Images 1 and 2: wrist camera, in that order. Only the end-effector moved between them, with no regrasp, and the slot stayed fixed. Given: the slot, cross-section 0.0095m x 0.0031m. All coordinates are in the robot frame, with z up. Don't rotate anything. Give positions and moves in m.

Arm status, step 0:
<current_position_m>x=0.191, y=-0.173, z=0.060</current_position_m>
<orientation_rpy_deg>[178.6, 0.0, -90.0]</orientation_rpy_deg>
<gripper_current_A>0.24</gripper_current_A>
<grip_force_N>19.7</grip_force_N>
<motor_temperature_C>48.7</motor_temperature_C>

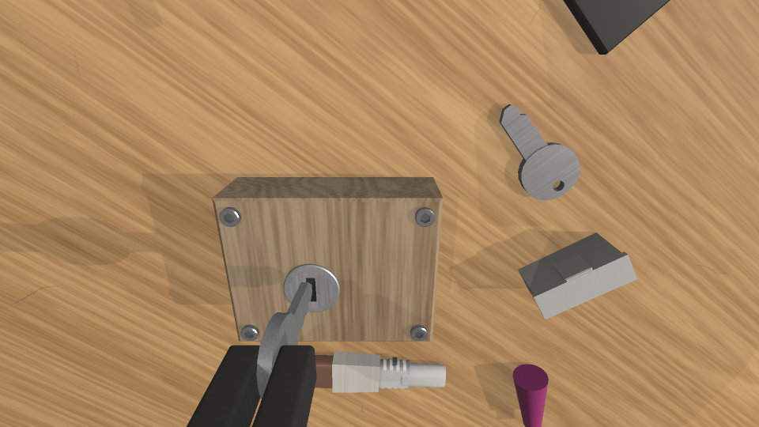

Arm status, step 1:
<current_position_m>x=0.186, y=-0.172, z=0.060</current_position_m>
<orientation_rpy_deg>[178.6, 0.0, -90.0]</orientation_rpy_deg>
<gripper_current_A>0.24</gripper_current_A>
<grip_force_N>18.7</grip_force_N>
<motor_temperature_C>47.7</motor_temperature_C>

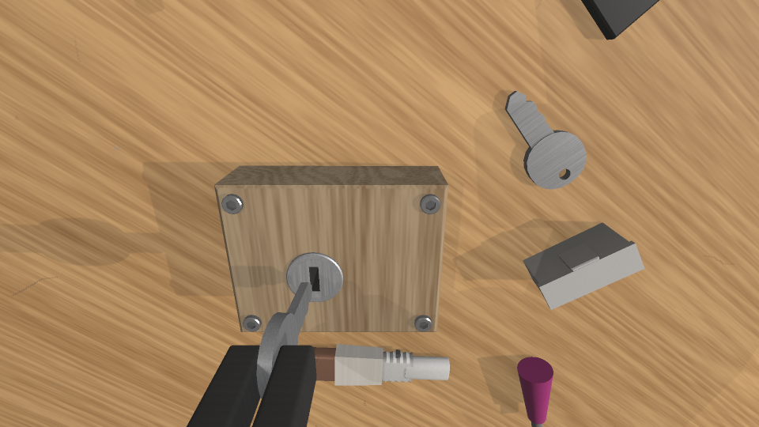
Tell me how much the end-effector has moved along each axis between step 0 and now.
x=-0.005, y=0.001, z=0.000
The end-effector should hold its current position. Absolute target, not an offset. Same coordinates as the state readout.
x=0.186, y=-0.172, z=0.060
